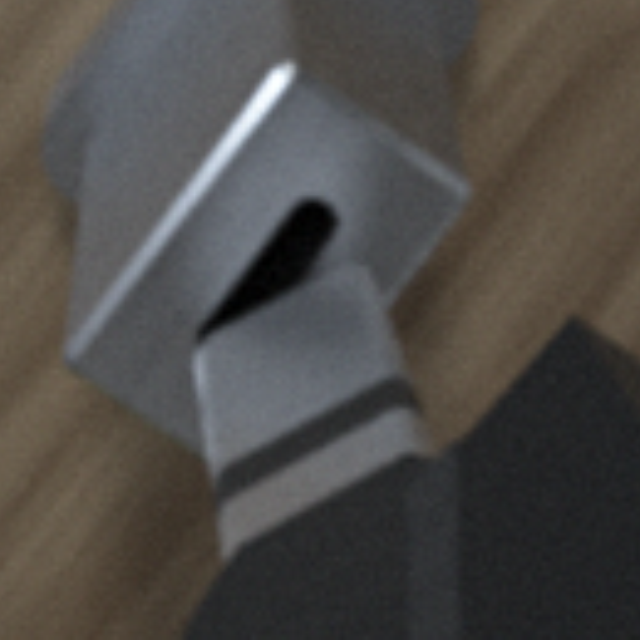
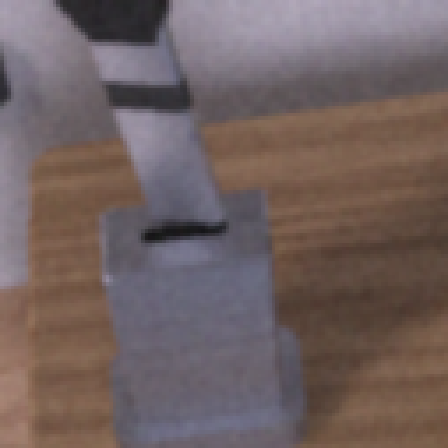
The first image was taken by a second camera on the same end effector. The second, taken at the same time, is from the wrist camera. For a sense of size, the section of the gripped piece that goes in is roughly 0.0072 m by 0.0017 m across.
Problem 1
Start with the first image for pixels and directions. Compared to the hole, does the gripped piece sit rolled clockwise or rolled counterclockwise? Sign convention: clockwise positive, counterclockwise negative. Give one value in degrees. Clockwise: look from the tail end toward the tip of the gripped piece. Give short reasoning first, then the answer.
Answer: Across its tip, its midline runs from (198,368) to (372,274)
Matched to the hole, that would run from (228,404) to (342,238)
So it's rolled about 29° clockwise
=> 29
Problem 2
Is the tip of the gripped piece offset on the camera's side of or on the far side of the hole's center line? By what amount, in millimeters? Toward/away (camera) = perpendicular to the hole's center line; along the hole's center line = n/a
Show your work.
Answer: The first image: tip at (285,321), hole at (267,281)
The second image: tip at (188,213), hole at (184,231)
Let g be the gap along the axis, d the offset away from the first image's camera, and s the offset to the right in the first image
s ≈ 0.6 mm
In the first image it looks 1.4 mm out along the axis: 0.48 g + 0.88 d - 0.01 s = 1.4
In the second image it looks 1.3 mm out along the axis: 0.78 g + 0.36 d + 0.5 s = 1.3
Solving: g = 0.7 mm, d = 1.2 mm
=> far side, 1.2 mm
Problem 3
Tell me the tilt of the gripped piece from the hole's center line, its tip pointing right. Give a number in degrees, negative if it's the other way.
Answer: -4
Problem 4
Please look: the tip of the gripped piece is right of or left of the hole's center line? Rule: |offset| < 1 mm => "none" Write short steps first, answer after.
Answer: Tip at (285,321), hole at (267,281)
Gap along the axis ≈ 0.8 mm
Pushed straight in, it lands at (285,309)
Its miss has a component of 16.7 px right
Scale that way ≈ 27.24 px/mm
Offset = 16.7 / 27.24 = 0.6 mm
=> none
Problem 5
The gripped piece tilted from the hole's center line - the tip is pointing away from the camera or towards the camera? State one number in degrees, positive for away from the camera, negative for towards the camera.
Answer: 8
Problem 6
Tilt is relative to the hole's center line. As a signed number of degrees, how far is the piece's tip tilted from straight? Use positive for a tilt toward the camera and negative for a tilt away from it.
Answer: -8°
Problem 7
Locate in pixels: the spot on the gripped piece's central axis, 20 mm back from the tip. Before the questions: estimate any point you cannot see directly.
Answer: (353,595)
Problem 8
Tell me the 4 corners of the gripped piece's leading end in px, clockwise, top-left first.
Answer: (187,346), (362,252), (382,295), (208,390)
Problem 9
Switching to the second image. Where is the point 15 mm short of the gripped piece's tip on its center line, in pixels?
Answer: (132,46)
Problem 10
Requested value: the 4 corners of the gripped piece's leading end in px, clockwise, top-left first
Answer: (156,201), (229,209), (221,225), (147,216)
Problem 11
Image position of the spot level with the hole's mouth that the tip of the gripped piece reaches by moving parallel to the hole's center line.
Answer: (189,221)
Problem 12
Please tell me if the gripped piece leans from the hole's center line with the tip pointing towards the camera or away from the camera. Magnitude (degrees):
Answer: away, 1°
